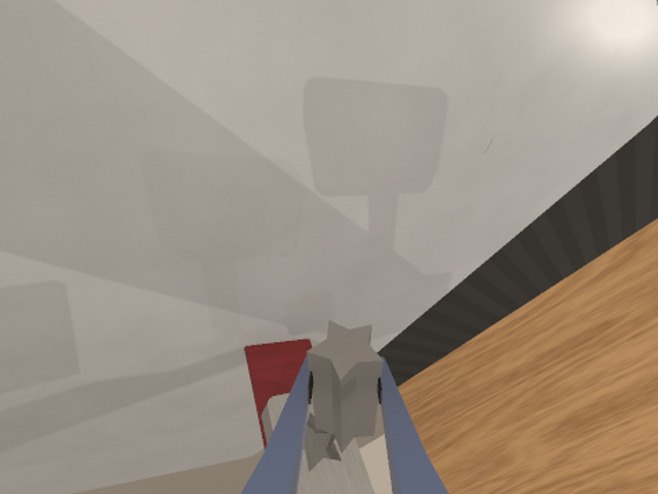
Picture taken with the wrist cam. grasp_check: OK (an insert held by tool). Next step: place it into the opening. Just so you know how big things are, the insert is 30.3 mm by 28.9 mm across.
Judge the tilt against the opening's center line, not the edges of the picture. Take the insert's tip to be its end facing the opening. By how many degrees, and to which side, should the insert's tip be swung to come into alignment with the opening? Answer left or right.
21 degrees, left
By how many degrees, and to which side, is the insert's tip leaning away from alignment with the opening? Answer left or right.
21 degrees, right
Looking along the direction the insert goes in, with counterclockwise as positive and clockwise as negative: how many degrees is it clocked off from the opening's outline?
6°
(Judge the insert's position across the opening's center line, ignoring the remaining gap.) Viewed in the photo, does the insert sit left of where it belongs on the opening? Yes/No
No
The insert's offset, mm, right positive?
6.3 mm
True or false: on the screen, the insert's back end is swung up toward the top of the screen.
True
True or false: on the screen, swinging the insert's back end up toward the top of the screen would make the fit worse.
True
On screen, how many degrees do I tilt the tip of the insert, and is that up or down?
4°, up
